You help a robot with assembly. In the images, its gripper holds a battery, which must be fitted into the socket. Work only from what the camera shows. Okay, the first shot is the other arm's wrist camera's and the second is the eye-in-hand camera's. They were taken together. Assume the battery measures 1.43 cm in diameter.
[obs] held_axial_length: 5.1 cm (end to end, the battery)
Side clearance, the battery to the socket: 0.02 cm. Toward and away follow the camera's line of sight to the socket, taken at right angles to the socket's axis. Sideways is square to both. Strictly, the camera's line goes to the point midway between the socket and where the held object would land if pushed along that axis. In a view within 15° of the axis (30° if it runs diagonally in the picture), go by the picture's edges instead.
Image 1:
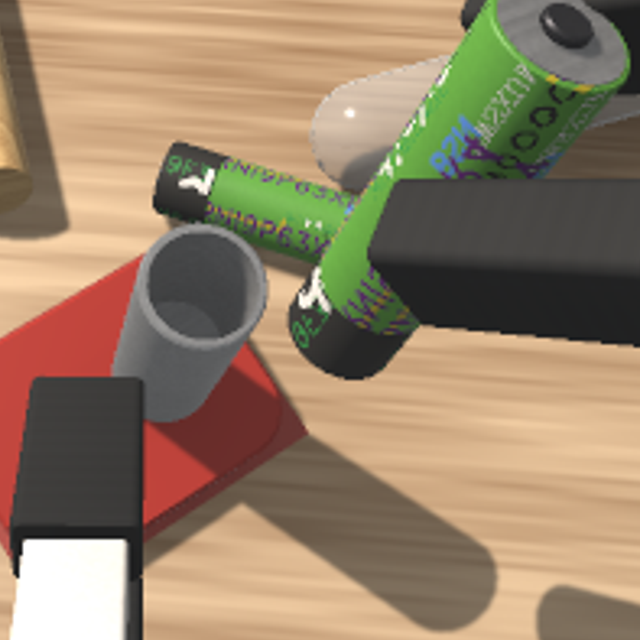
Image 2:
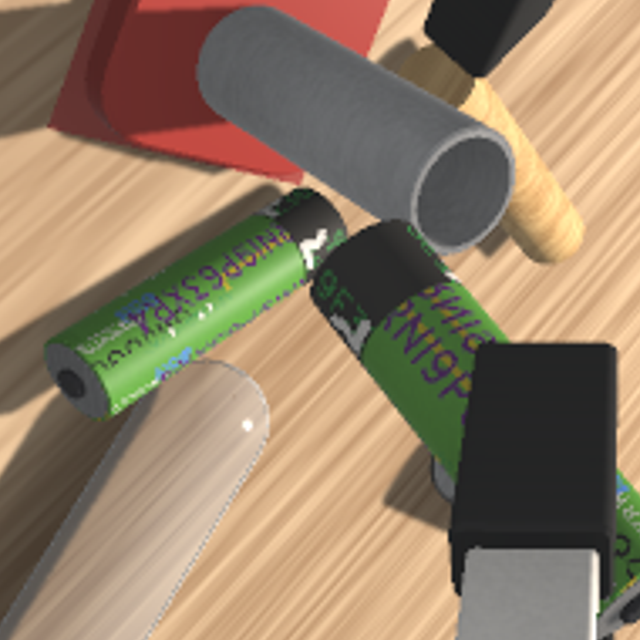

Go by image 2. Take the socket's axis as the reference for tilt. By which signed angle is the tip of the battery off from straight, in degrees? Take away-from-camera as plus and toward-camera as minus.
-14.0°
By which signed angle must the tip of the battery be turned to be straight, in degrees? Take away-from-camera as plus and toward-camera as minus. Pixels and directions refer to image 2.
+14.0°
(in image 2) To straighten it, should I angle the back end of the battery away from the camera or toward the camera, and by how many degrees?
Toward the camera, 14.0 degrees
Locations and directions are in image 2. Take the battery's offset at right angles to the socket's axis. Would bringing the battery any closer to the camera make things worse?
Yes
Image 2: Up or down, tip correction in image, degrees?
Down 14.9°
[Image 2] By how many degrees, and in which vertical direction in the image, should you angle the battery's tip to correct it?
14.9° down
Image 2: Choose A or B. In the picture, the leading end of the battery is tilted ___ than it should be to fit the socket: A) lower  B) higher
B
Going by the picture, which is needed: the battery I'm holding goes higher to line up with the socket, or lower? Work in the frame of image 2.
higher
